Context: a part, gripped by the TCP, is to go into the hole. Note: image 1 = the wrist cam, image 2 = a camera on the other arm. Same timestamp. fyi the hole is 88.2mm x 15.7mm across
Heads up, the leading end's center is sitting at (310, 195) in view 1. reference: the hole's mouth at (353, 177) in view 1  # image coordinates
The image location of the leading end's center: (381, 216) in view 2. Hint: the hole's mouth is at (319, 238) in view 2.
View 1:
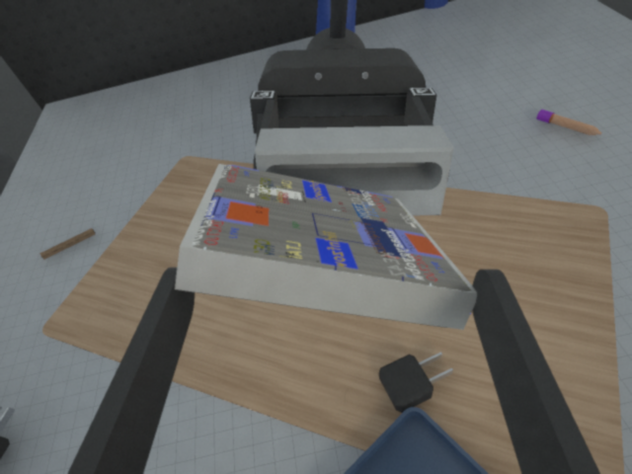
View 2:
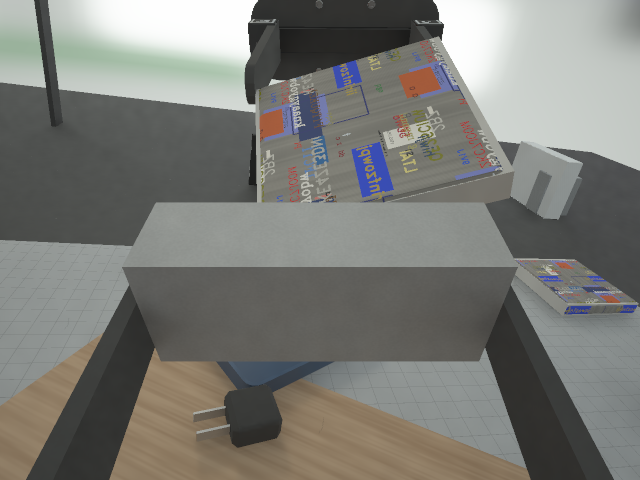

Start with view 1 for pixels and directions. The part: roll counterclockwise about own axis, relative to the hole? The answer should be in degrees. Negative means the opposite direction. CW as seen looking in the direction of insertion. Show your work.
Across its leading end, its midline runs from (218, 177) to (395, 211)
Matched to the hole, that would run from (218, 200) to (399, 190)
So it's rolled about 15° clockwise
=> -15

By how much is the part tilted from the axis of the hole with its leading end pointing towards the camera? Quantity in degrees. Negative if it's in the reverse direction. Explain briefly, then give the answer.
If it were straight, the part would be seen about 31° from end-on
It's seen about 19° from end-on
Its back end leans 31 - 19 = 12° closer to the camera, so its leading end points farther from the camera
=> -12

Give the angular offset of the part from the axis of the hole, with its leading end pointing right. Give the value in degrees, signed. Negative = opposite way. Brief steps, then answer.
Leading end at (310, 195)
50 mm back along its center line: (321, 238)
If it were straight, that would be at (308, 263)
The difference has a component of 15.4 px right
At about 2.68 px/mm, that's 15.4 / 2.68 = 5.7 mm
Its back end leans asin(5.7 / 50) = 7° that way, so its leading end points left
=> -7

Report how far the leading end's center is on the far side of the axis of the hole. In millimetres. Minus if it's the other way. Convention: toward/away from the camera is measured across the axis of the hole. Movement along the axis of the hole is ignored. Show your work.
View 1: leading end at (310, 195), hole at (353, 177)
View 2: leading end at (381, 216), hole at (319, 238)
Let g be the gap along the axis, d the offset away from view 1's camera, and s the offset to the right in view 1
s ≈ -21.4 mm
In view 1 it looks 5.2 mm out along the axis: 0.49 g + 0.87 d + 0.09 s = 5.2
In view 2 it looks 7.6 mm out along the axis: 0.63 g - 0.77 d + 0.04 s = 7.6
Solving: g = 13.9 mm, d = 0.4 mm
=> 0.4

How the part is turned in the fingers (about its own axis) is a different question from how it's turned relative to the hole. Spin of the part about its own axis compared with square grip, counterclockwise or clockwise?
Clockwise
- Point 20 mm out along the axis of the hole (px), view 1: (356, 198)
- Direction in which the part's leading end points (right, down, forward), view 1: [-0.10, -0.41, 0.91]
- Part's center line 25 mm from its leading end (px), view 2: (369, 166)
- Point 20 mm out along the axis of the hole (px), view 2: (319, 202)
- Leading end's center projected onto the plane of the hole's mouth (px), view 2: (386, 242)
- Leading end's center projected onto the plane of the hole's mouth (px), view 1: (310, 181)
